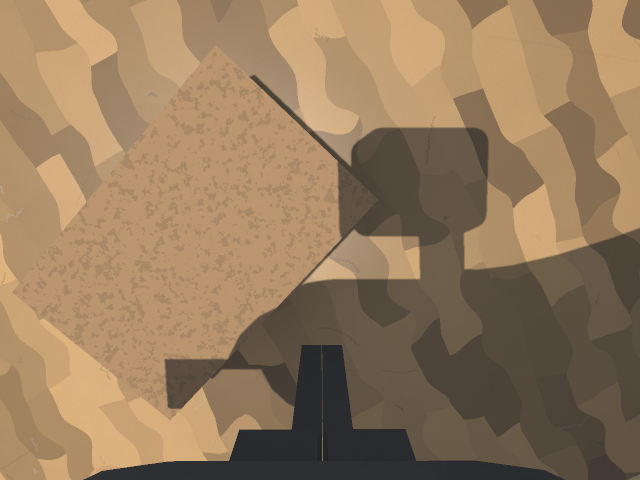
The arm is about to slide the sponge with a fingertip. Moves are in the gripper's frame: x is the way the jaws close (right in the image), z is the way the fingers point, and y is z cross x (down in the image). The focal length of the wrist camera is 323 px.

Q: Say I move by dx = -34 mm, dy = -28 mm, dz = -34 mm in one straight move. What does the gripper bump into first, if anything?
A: Nothing

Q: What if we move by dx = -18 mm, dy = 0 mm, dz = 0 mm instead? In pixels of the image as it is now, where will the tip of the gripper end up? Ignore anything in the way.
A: (269, 358)

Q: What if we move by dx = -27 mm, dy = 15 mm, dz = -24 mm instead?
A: (225, 452)
